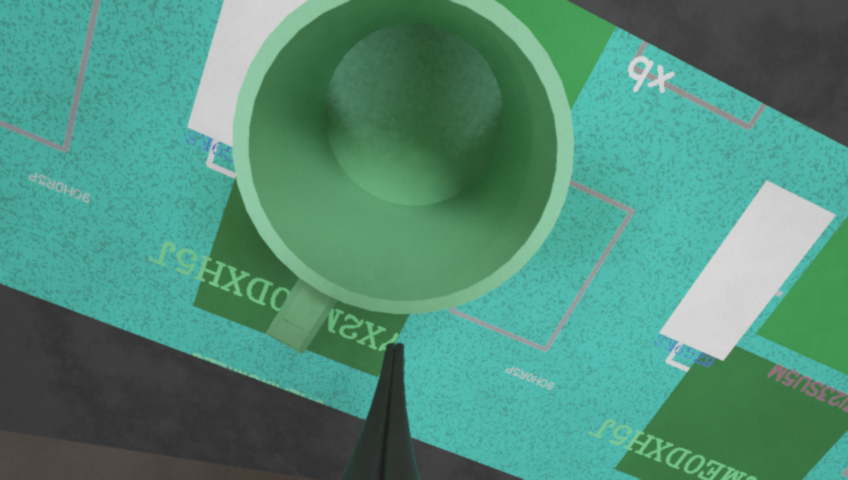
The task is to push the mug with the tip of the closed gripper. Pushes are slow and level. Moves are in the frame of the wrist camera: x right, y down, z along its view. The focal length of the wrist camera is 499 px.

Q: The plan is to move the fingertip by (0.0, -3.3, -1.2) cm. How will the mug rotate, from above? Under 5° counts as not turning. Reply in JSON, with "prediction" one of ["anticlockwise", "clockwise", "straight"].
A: {"prediction": "straight"}

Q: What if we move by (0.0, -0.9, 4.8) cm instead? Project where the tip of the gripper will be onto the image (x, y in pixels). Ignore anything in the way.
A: (402, 301)

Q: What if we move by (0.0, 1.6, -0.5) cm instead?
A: (394, 408)

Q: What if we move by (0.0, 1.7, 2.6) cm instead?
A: (399, 381)
